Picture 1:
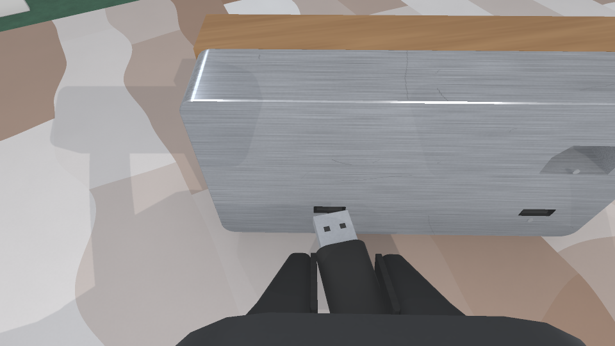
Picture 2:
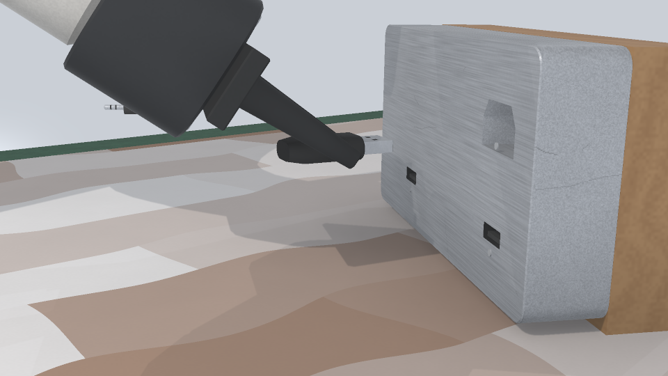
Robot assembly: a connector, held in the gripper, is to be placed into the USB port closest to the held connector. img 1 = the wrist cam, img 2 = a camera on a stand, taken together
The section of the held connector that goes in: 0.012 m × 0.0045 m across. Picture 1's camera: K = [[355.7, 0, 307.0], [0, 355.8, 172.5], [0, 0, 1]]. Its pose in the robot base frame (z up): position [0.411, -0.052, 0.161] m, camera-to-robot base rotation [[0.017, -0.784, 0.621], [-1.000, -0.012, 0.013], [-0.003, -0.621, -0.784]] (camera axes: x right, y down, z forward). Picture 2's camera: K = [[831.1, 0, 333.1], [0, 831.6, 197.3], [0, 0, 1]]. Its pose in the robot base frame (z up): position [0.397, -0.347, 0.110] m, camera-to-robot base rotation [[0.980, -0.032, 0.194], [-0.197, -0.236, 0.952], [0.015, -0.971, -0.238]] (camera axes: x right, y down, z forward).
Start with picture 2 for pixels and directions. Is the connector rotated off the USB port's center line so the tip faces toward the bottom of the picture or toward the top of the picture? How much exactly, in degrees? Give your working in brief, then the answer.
Tip at (385, 143)
30 mm back along its center line: (309, 149)
If it were straight, that would be at (303, 145)
The difference has a component of 4.2 px toward the bottom of the picture
At about 2.85 px/mm, that's 4.2 / 2.85 = 1.5 mm
Its tail end leans asin(1.5 / 30) = 3° that way, so its tip points toward the top of the picture
=> Up, 3°
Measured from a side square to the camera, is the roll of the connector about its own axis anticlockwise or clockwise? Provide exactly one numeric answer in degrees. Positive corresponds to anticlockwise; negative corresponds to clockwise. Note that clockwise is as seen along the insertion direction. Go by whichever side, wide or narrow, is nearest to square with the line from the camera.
-11
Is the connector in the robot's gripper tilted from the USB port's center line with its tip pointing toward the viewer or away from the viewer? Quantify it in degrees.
Away, 13°
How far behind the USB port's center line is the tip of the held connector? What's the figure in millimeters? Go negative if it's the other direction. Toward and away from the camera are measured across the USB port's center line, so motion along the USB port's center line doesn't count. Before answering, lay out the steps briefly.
Picture 2: tip at (385, 143), USB port at (411, 175)
Picture 1: tip at (330, 216), USB port at (329, 209)
Let g be the gap along the axis, d the offset away from picture 2's camera, and s the offset downward in picture 2
s ≈ -11.9 mm
In picture 2 it looks 9.1 mm out along the axis: 0.96 g + 0.29 d + 0.01 s = 9.1
In picture 1 it looks 0.1 mm across the axis (right is positive): -0.99 d + 0.14 s = 0.1
Solving: g = 10.1 mm, d = -1.8 mm
=> -1.8
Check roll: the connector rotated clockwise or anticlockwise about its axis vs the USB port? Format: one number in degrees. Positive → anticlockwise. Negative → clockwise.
0
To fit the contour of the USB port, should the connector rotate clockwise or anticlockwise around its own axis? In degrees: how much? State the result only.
0°
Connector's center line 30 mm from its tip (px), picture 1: (356, 304)
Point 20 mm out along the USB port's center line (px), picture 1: (330, 258)
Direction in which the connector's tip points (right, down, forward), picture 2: [0.91, -0.09, 0.41]
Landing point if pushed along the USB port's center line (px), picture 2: (412, 143)
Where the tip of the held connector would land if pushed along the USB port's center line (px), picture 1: (329, 191)
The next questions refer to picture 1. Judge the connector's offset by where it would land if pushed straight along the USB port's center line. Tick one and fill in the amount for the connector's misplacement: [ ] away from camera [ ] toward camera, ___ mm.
Toward camera, 12.1 mm
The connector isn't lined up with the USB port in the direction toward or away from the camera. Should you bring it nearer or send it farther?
Farther
